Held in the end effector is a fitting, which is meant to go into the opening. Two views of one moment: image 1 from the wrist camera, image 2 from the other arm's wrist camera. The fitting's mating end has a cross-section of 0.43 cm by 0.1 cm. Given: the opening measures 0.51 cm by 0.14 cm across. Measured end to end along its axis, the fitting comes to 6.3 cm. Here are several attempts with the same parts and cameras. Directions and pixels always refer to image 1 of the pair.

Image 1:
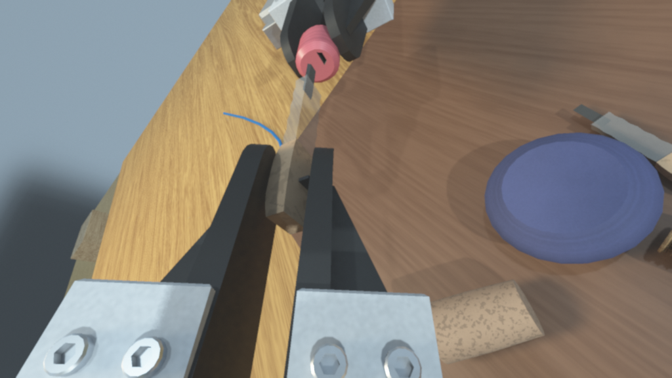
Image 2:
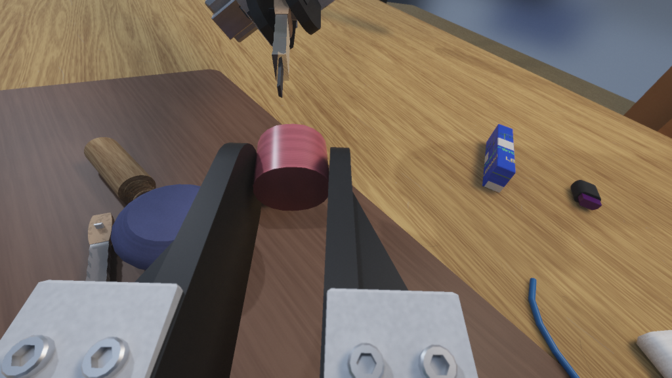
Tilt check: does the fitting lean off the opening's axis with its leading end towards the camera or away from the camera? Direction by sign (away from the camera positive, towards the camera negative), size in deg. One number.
0.0
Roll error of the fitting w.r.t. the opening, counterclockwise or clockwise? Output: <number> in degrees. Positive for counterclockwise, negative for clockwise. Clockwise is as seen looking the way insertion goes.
-1.0
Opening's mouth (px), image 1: x=322, y=57
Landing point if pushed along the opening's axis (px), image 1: x=315, y=48
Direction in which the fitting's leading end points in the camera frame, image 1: [0.03, -0.80, 0.60]

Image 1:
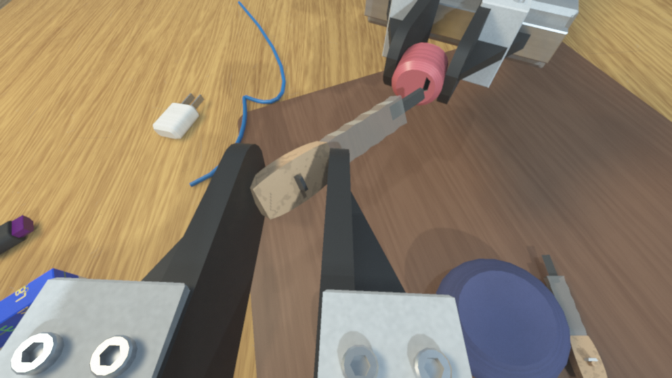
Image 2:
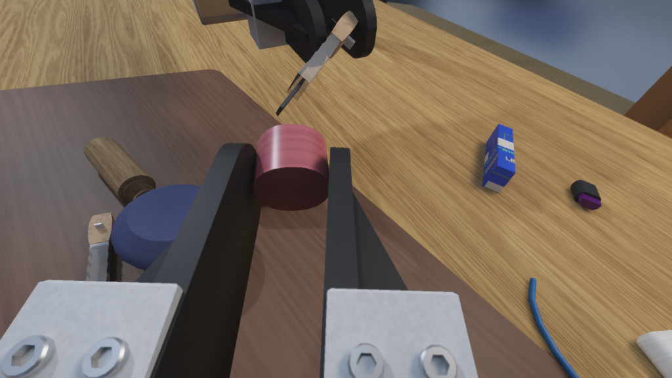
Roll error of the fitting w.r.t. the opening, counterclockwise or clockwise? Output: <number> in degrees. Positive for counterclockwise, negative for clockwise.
31.2
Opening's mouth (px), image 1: x=426, y=85
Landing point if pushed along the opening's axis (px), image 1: x=428, y=79
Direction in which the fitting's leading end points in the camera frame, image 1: [0.72, -0.54, 0.43]

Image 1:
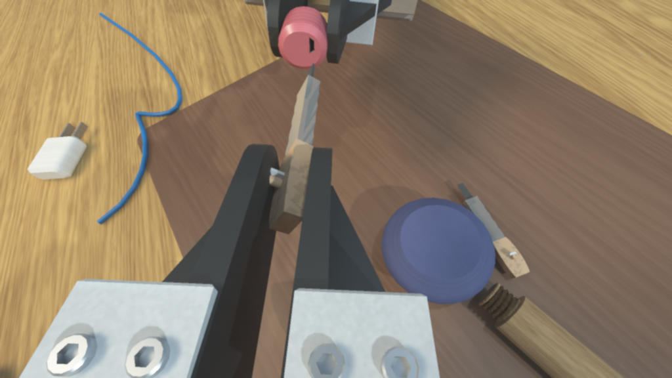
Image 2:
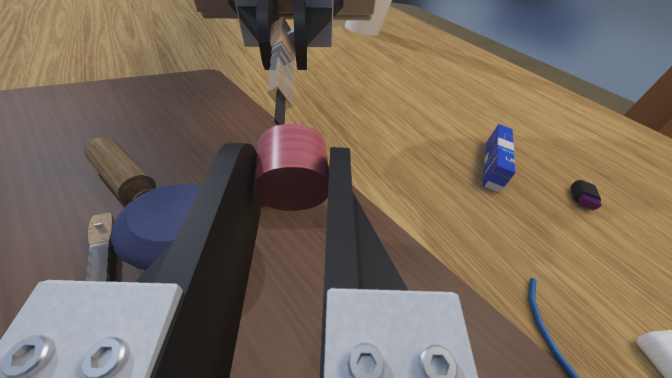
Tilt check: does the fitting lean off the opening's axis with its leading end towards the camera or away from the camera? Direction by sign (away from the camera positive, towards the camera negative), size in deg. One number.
-0.1
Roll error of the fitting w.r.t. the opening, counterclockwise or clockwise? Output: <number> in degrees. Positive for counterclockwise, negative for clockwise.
-28.3
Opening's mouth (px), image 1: x=311, y=45
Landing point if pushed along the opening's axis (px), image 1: x=313, y=54
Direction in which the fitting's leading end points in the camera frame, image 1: [0.03, -0.80, 0.60]
